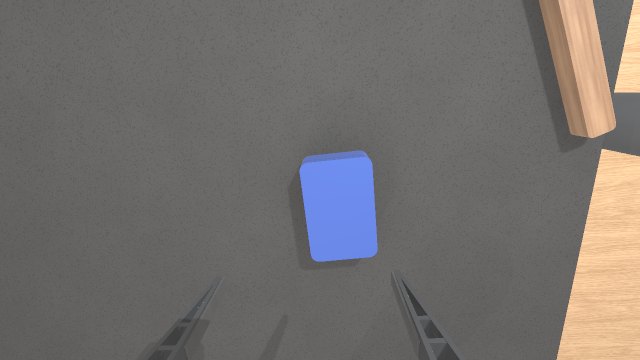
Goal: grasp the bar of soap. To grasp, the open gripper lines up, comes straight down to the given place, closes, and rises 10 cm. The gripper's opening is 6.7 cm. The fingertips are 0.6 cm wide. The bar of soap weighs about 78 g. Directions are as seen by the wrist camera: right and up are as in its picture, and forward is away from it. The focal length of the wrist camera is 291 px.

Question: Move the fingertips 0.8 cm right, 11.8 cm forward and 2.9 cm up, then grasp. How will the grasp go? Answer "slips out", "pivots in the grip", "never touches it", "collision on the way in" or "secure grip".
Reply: collision on the way in

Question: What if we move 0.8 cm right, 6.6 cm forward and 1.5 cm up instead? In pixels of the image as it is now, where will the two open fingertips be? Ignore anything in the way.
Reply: (272, 222) and (378, 218)

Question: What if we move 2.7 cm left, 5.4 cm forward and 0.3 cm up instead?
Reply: (209, 246) and (322, 242)

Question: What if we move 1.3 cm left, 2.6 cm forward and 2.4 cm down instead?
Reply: (215, 312) and (350, 308)

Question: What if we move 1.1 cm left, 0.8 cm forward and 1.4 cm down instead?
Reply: (206, 307) and (360, 303)

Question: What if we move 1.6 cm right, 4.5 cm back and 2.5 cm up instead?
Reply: (231, 244) and (497, 235)

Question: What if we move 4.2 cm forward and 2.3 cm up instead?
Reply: (250, 214) and (372, 209)

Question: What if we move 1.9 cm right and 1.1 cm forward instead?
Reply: (276, 273) and (427, 268)

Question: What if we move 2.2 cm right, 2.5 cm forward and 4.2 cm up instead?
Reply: (287, 179) and (423, 173)
